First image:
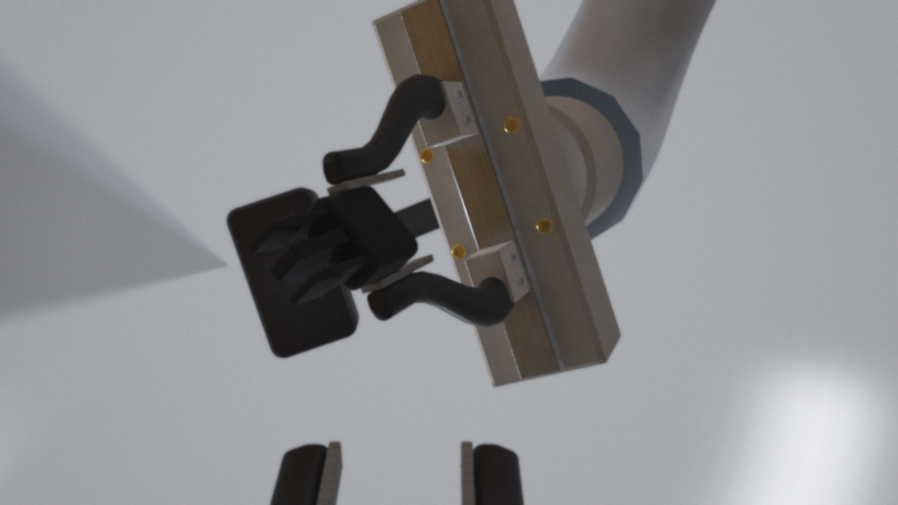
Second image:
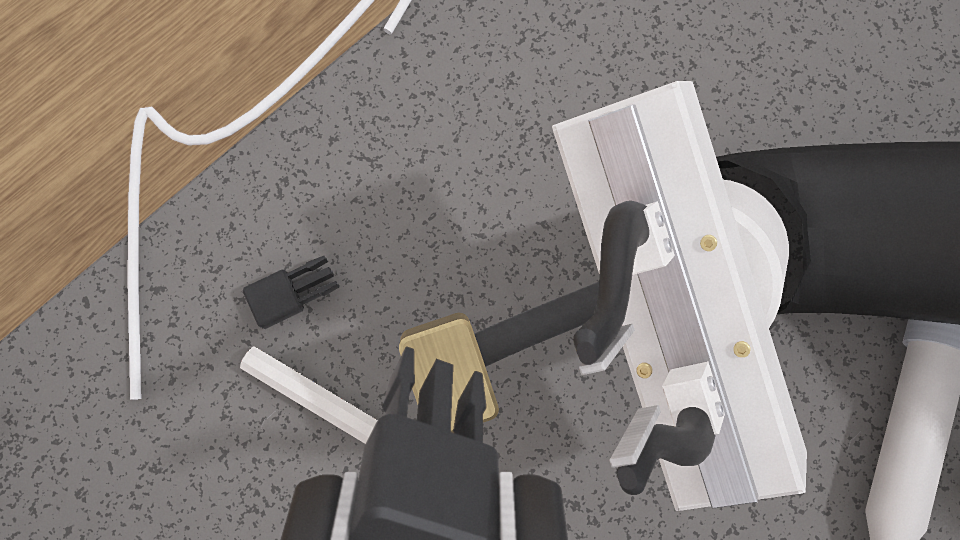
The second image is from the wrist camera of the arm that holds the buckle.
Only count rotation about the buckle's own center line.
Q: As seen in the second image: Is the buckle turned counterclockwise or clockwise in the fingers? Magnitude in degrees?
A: 24° clockwise
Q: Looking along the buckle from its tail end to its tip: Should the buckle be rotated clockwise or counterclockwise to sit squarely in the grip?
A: Counterclockwise
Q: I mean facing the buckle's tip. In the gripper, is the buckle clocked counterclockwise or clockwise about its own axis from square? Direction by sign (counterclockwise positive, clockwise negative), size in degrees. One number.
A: 24
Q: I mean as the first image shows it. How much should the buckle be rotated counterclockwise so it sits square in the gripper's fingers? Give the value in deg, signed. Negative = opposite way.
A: -24
